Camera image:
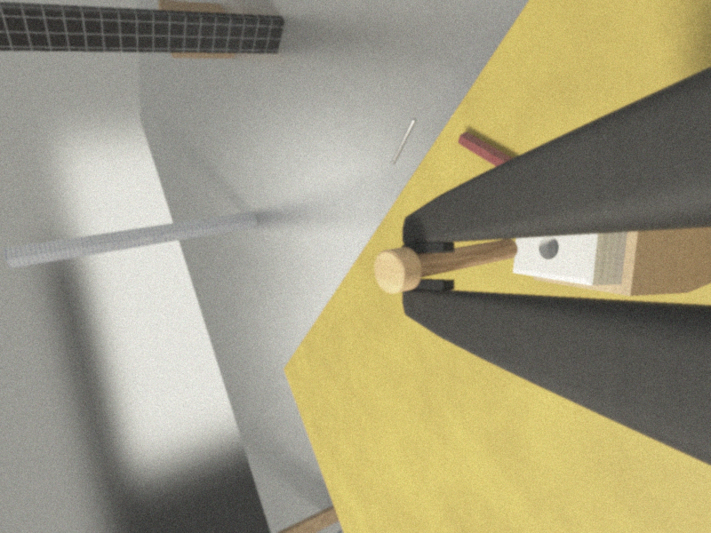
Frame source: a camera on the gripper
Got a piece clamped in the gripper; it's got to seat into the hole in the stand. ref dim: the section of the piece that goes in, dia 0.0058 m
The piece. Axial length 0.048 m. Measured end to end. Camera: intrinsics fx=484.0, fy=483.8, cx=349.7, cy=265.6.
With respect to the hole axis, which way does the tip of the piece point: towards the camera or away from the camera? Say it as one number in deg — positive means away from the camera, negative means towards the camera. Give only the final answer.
+7.5
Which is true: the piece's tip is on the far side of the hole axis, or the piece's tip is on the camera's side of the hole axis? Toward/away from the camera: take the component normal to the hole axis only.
far side
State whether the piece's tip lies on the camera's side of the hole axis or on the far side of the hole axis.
far side
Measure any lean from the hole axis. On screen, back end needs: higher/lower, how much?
Higher, 7.4°
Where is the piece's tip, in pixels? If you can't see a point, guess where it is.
[509, 248]
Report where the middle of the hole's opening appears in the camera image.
[548, 247]
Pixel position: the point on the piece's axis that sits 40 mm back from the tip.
[410, 267]
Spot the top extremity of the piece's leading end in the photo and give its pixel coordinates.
[509, 240]
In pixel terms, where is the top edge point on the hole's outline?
[549, 235]
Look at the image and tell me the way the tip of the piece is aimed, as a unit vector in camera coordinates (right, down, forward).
[0.79, -0.14, 0.60]
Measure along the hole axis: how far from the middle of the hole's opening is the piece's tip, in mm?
12 mm
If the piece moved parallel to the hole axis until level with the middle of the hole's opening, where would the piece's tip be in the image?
[538, 249]
